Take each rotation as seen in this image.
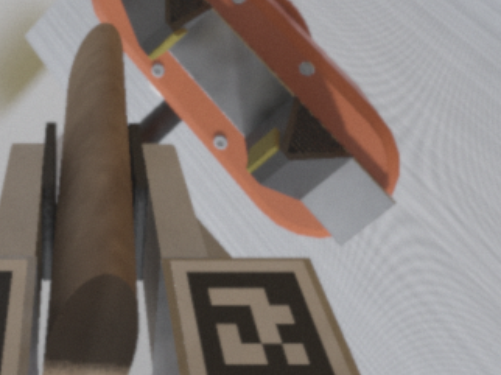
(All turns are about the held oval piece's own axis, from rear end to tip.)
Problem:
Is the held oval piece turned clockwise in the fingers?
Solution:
Yes
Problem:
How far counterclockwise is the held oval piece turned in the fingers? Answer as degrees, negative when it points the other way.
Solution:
-9
